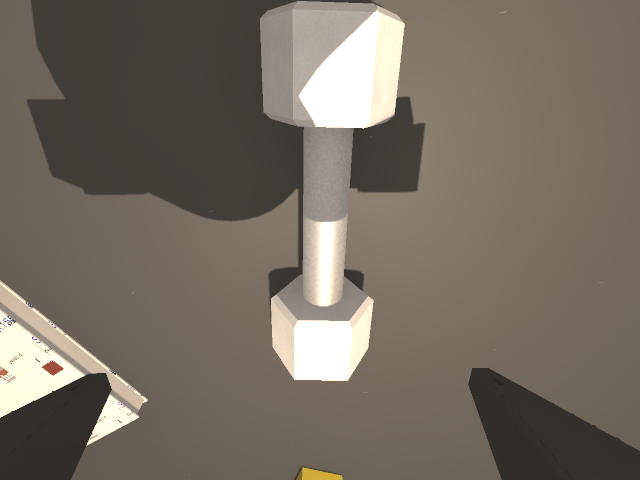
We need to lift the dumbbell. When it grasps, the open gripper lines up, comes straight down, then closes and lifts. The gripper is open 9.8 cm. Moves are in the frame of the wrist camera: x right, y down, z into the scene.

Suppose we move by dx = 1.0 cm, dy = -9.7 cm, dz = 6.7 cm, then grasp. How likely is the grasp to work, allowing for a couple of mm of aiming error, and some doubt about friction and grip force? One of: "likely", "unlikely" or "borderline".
unlikely

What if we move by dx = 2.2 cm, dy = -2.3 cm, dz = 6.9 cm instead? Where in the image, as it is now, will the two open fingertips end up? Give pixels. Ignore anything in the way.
(244, 273) and (452, 270)

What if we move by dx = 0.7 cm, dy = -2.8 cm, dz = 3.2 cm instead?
(182, 267) and (451, 264)

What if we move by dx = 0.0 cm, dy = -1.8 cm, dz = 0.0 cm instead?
(109, 316) and (470, 312)

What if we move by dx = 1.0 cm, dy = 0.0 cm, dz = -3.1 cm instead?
(61, 450) and (597, 442)

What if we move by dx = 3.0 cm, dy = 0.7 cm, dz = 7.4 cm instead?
(263, 333) and (465, 330)
